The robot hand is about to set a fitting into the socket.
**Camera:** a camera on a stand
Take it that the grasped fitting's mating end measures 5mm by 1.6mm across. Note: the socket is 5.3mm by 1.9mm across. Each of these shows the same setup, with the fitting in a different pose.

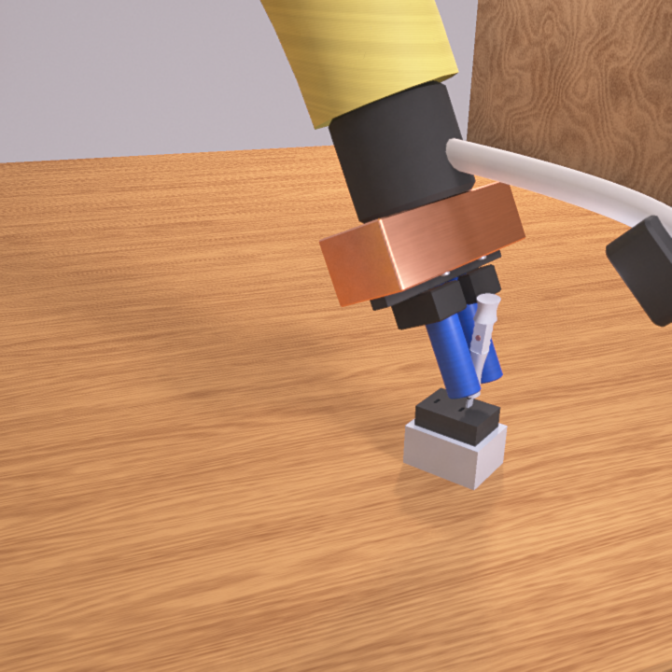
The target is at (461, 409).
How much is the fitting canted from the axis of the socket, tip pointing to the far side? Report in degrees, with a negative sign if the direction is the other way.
+2
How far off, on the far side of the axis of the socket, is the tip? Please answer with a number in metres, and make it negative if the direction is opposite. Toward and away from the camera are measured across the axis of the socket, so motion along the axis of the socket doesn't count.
+0.0019
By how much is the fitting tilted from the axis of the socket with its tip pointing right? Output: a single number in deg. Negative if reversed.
-4
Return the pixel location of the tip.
(468, 406)
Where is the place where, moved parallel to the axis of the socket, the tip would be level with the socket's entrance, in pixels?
(468, 408)
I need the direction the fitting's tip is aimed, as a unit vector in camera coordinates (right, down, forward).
[-0.09, 0.89, 0.45]

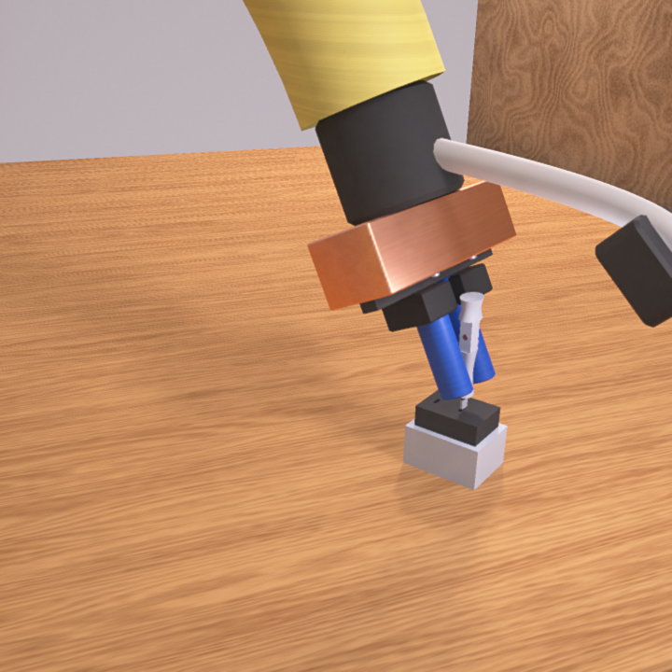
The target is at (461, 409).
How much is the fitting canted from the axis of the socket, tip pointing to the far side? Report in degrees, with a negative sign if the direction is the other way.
+1
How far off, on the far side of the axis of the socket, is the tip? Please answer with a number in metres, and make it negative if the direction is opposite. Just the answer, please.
-0.0007
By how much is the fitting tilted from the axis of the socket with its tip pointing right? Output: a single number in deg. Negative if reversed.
+1
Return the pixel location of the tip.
(463, 407)
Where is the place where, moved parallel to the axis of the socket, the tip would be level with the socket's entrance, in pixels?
(463, 410)
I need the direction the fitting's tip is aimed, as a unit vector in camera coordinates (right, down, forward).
[0.00, 0.91, 0.41]

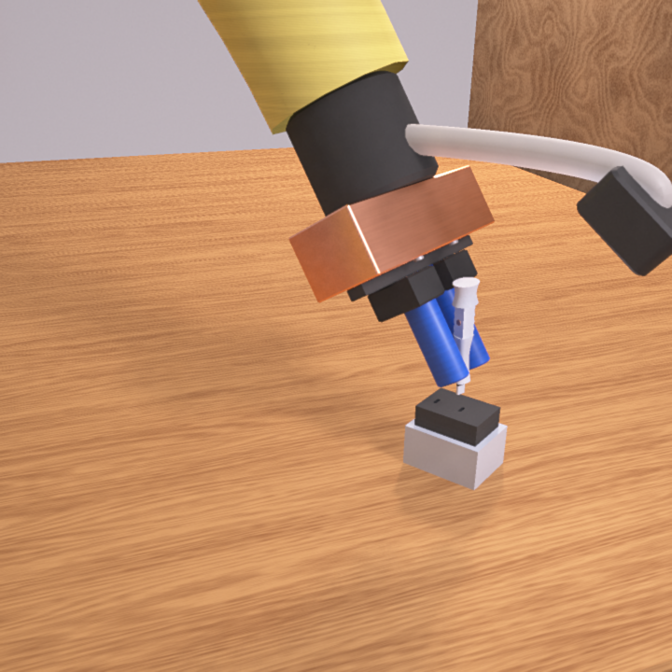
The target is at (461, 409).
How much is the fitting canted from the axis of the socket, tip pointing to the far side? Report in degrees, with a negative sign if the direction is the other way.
+3
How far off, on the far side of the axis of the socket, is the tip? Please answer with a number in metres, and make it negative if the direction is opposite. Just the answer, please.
-0.0030
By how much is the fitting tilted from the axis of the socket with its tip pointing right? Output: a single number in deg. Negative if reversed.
+2
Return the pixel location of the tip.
(460, 393)
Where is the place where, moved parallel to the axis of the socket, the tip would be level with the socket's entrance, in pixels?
(458, 411)
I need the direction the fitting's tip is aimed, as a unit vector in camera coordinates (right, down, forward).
[0.02, 0.89, 0.45]

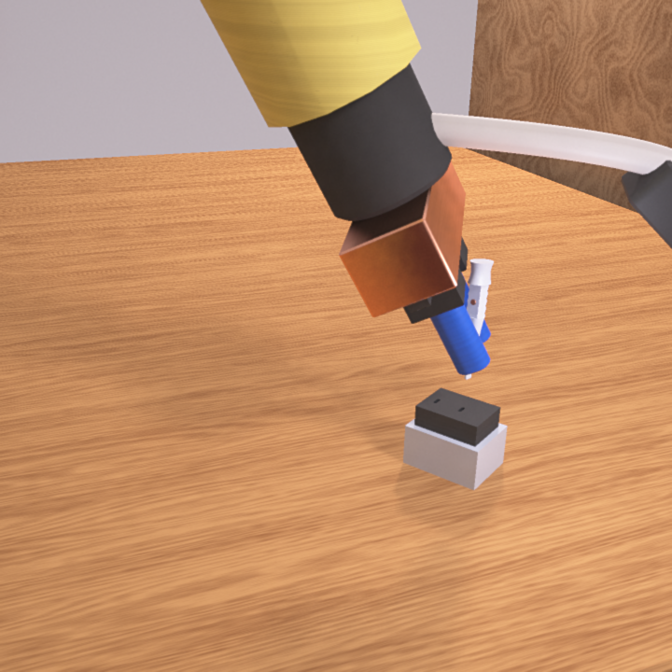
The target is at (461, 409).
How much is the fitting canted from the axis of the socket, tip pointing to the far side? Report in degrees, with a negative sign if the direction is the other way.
-8
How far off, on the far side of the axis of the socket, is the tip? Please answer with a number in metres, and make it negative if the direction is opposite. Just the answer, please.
+0.0036
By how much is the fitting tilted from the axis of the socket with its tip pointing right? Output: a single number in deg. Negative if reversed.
-2
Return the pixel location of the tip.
(467, 378)
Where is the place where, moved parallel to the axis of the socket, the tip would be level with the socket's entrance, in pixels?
(464, 406)
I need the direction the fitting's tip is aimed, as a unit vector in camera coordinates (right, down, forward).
[-0.07, 0.96, 0.28]

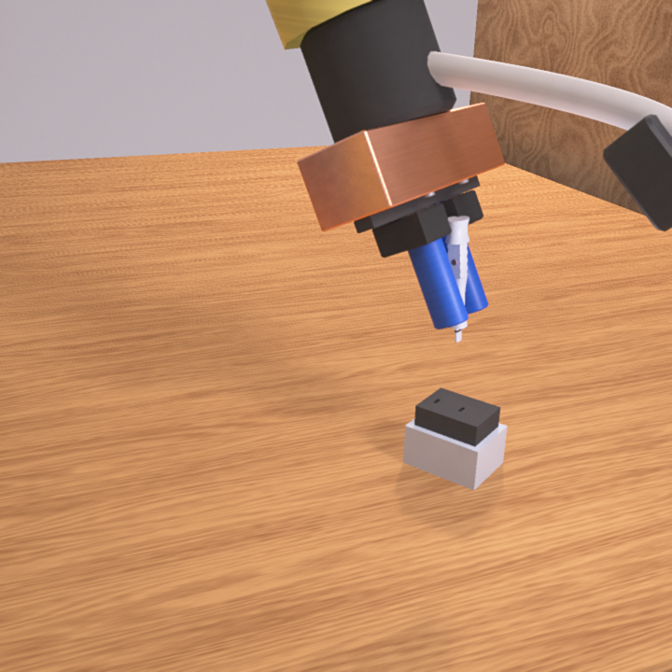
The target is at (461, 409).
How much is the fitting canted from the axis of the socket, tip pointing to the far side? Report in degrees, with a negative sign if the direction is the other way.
-4
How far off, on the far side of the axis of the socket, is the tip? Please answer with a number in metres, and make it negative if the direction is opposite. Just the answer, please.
-0.0036
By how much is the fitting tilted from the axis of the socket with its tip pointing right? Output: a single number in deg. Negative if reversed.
+5
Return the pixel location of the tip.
(458, 340)
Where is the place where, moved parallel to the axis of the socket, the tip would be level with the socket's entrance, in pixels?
(451, 411)
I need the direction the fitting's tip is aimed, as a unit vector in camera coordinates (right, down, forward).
[0.05, 0.94, 0.32]

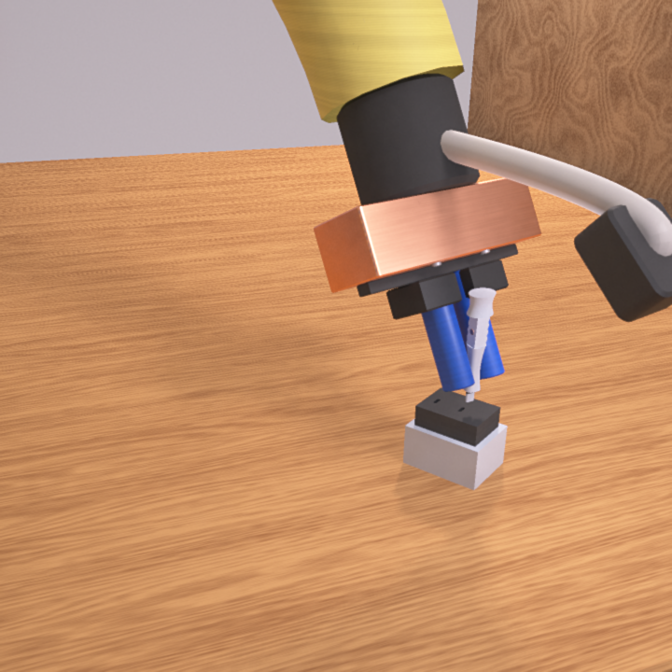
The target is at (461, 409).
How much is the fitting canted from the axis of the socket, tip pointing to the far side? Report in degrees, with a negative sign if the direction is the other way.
+4
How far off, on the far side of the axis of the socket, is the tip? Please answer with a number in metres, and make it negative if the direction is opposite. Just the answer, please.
-0.0003
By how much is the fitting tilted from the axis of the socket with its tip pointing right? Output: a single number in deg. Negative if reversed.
-1
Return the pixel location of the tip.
(469, 400)
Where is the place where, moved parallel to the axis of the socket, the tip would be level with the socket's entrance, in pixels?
(468, 410)
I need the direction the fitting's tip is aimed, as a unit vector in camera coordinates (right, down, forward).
[-0.03, 0.88, 0.47]

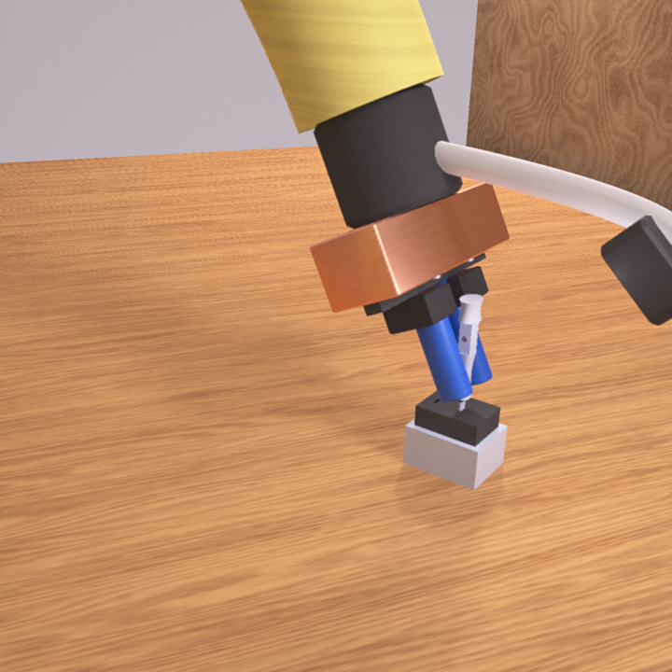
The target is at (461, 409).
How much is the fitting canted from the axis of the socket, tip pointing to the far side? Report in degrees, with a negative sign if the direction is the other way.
0
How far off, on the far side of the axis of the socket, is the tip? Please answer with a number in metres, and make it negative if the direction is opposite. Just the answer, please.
0.0000
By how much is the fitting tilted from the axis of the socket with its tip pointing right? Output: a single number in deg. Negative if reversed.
0
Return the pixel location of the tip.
(461, 409)
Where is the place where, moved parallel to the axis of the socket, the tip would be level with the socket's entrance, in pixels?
(461, 409)
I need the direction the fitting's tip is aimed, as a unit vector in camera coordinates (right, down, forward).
[-0.02, 0.92, 0.40]
